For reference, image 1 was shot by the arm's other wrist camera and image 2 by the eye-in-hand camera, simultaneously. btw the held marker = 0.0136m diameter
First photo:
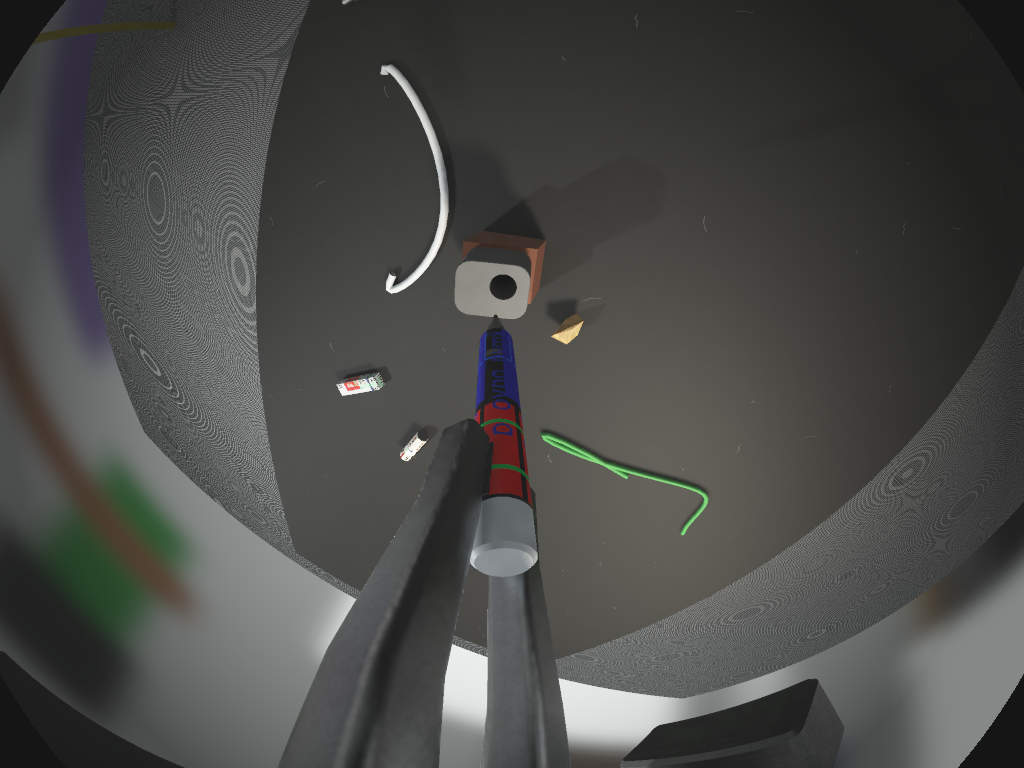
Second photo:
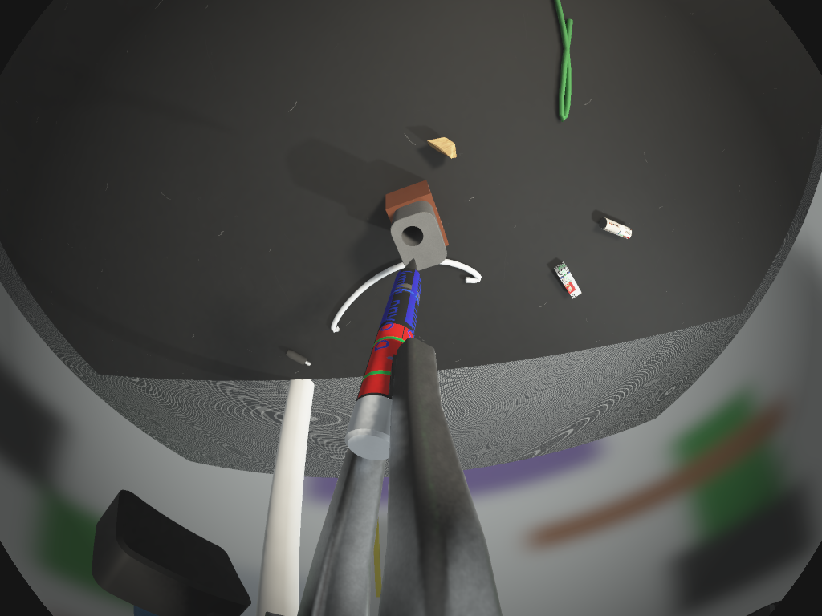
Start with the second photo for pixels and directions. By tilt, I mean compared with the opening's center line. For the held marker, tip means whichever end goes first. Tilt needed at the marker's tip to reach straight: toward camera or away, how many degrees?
Toward, 5°

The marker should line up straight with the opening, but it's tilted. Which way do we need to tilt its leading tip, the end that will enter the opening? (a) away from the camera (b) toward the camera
b

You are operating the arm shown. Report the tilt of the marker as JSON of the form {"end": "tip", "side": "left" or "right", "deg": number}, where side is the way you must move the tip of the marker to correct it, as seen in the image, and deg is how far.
{"end": "tip", "side": "left", "deg": 5}

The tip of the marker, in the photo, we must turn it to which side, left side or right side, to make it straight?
left
